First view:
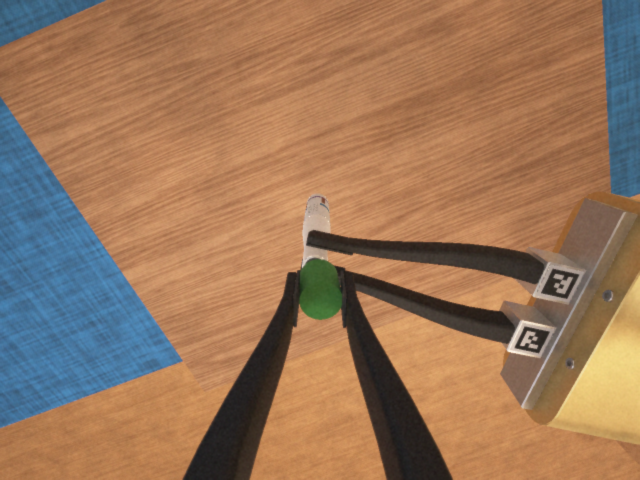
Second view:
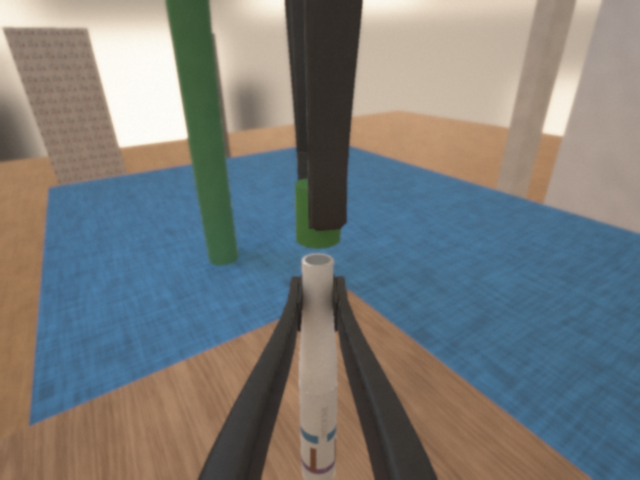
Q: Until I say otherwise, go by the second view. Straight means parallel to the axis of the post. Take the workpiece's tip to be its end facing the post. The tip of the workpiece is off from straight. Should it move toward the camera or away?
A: toward
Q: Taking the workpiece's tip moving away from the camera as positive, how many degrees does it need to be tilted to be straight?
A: -3°
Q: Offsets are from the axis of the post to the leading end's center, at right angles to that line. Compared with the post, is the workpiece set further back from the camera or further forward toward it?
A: Further forward
